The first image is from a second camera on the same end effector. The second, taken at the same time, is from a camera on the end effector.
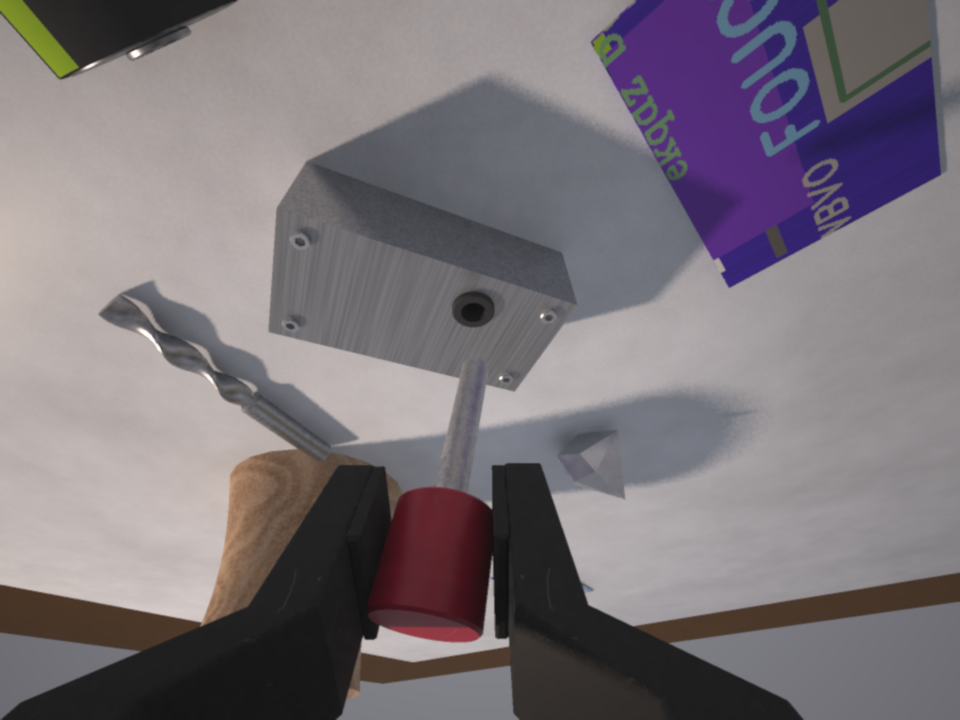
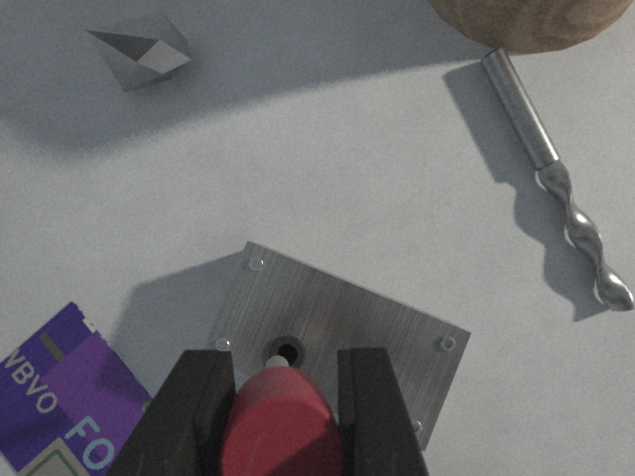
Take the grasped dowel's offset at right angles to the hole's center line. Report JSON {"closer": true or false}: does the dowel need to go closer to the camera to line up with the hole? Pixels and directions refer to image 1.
{"closer": true}

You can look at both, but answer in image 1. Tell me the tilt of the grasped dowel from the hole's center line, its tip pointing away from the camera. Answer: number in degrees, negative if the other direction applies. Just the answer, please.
0

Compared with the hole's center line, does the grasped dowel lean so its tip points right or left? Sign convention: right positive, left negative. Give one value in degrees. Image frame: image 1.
10

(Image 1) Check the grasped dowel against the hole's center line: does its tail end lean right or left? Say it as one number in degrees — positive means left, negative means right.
10
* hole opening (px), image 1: (473, 312)
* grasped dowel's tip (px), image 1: (475, 367)
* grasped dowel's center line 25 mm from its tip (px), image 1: (455, 466)
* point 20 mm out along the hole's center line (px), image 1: (474, 371)
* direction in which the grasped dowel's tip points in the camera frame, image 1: [0.14, -0.71, 0.69]
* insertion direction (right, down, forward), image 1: [-0.02, -0.72, 0.69]
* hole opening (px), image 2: (286, 355)
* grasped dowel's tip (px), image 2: (277, 367)
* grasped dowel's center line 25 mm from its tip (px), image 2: (279, 399)
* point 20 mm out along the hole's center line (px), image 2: (276, 372)
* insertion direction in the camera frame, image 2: [0.04, 0.05, 1.00]
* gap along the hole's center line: 18.1 mm
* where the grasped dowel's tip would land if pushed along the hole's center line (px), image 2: (286, 352)
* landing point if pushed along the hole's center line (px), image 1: (474, 314)
